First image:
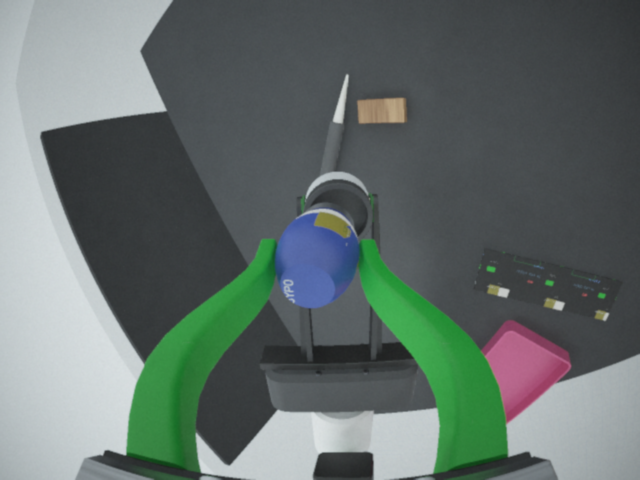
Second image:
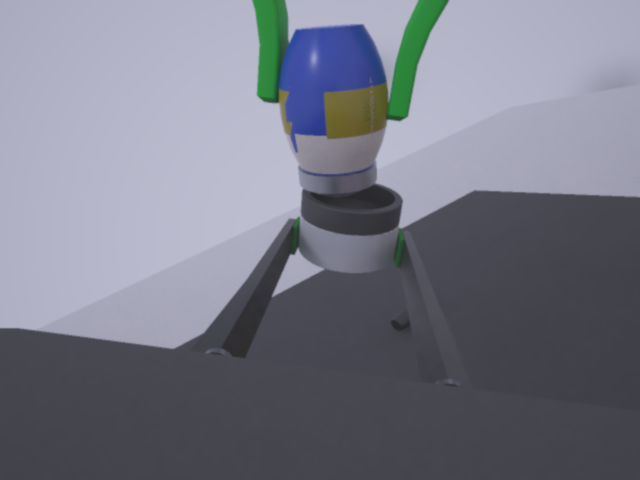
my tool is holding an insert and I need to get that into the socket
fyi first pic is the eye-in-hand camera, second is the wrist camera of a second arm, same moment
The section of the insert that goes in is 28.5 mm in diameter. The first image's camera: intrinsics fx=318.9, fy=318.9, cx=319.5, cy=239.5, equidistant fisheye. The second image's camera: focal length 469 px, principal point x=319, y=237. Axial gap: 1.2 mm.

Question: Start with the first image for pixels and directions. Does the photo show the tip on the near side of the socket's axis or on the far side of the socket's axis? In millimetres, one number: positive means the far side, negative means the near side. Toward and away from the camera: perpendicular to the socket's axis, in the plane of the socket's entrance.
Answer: +3.1
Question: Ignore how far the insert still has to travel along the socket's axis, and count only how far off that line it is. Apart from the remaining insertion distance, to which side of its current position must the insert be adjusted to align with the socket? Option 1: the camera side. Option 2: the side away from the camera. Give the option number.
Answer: 1
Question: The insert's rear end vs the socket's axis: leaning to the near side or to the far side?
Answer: far side
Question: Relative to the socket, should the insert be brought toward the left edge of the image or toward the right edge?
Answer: It should be brought toward the right edge.
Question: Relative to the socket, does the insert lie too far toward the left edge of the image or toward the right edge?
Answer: It lies too far toward the left edge.
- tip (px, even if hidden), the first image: x=328, y=223
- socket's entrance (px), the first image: x=338, y=217
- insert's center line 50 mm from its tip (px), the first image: x=310, y=277
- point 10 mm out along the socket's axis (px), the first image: x=338, y=224
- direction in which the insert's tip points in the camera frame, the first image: [0.17, -0.48, 0.86]
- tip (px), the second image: x=338, y=191
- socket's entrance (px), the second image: x=352, y=193
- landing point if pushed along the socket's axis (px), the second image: x=338, y=195
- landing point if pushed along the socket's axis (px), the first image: x=328, y=222
